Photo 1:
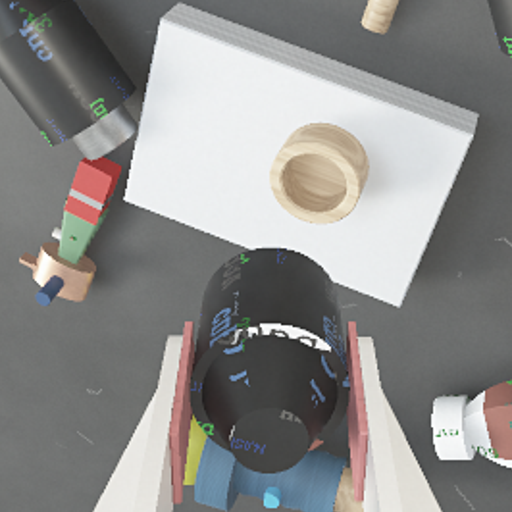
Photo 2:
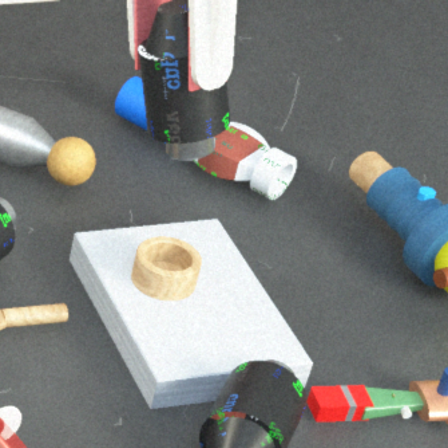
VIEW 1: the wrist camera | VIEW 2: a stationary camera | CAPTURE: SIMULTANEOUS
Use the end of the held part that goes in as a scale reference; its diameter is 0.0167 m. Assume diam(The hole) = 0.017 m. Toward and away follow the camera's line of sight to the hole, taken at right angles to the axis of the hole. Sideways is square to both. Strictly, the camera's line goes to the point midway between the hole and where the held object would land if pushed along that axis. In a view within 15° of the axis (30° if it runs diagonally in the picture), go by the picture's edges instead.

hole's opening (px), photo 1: (313, 184)
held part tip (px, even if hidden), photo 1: (271, 287)
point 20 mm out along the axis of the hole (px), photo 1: (292, 226)
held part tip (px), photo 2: (191, 150)
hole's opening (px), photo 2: (169, 255)
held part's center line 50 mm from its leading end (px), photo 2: (177, 12)
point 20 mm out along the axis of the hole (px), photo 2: (180, 210)
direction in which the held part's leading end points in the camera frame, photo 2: [0.19, 0.83, 0.53]
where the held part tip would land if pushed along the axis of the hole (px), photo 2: (165, 252)
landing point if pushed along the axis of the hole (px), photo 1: (321, 185)
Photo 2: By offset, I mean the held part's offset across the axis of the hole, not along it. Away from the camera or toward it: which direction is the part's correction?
Toward the camera.
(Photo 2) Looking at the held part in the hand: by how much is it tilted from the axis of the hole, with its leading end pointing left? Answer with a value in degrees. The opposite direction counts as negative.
-18
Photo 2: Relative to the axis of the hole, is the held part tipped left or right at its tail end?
left
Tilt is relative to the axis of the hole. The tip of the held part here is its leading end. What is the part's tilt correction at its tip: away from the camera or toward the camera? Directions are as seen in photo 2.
The tip needs 6° away from the camera.
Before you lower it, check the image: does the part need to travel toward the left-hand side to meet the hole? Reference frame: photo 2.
No
